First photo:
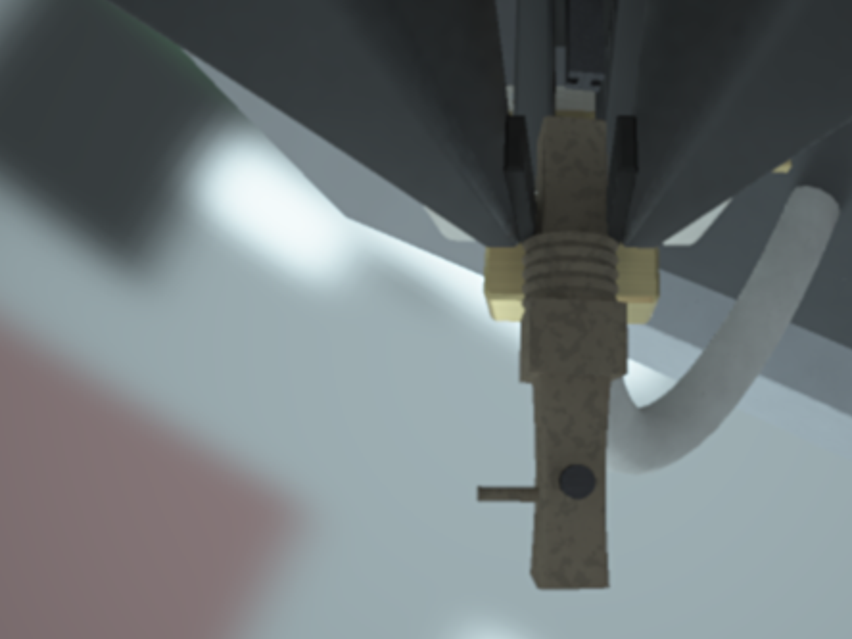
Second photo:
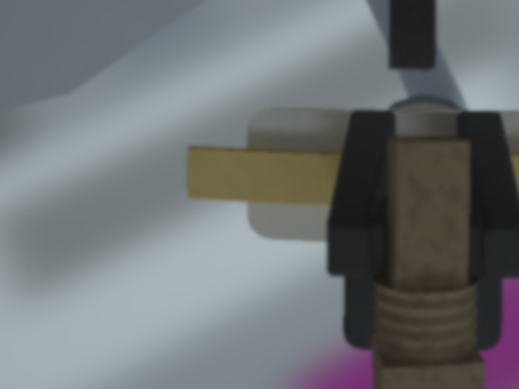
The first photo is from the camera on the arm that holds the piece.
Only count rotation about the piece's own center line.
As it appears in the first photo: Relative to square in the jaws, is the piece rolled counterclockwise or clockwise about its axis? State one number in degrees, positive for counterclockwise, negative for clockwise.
-9
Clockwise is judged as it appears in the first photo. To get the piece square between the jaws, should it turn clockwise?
No
